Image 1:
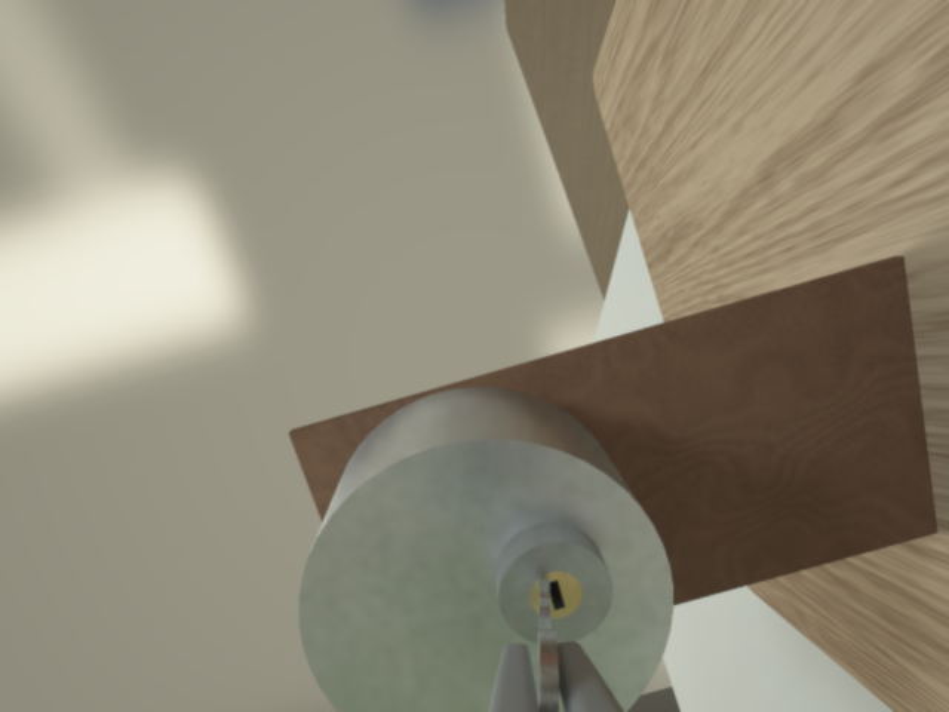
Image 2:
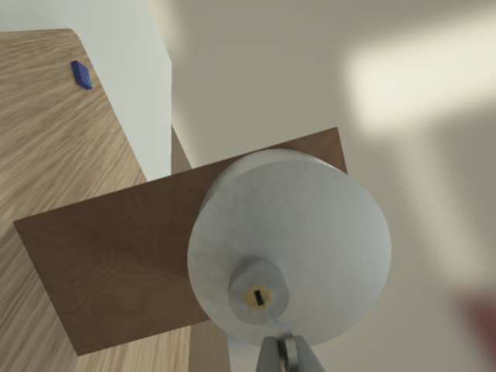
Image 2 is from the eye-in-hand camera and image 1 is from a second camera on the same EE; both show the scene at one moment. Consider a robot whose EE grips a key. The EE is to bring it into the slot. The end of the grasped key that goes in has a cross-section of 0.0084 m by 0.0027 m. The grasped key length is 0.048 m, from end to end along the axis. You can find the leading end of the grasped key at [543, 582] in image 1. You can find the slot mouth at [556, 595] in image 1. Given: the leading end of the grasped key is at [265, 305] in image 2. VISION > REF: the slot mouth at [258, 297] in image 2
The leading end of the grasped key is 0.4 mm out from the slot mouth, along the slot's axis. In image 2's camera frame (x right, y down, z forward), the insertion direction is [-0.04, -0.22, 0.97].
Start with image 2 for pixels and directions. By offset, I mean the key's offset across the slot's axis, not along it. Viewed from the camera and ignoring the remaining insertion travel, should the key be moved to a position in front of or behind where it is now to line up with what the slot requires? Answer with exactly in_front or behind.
in_front
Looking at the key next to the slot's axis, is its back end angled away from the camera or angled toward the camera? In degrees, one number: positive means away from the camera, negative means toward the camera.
-1
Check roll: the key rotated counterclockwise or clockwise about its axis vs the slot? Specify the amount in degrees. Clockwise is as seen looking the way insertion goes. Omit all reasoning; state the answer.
Clockwise, 16°
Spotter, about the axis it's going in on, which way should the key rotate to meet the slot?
Counterclockwise
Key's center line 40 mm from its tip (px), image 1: [547, 701]
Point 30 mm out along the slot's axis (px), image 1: [578, 675]
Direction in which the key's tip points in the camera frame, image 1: [0.09, -0.26, 0.96]
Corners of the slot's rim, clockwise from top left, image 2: [253, 291], [259, 289], [264, 304], [258, 306]
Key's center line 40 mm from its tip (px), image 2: [287, 360]
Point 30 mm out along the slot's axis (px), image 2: [263, 337]
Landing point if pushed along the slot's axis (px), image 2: [265, 305]
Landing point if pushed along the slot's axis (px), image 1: [543, 581]
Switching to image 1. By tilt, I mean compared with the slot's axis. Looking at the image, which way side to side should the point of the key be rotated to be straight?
Left
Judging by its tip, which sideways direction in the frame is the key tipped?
Right
